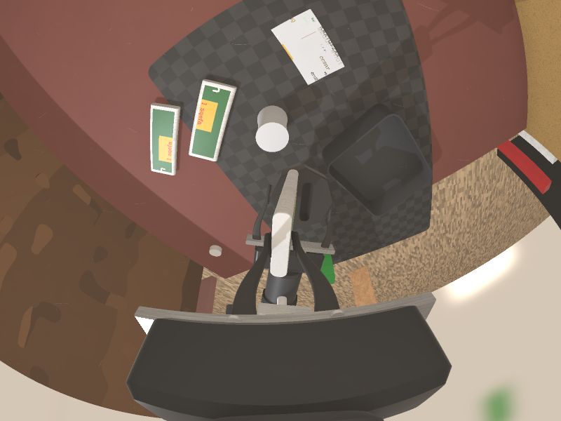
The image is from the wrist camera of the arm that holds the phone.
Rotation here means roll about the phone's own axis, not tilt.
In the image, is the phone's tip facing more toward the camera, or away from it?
Away
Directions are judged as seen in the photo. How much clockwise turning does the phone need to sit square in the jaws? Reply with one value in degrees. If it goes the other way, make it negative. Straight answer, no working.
-6
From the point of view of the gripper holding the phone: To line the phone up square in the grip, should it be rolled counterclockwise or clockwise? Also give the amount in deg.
Counterclockwise, 6 deg
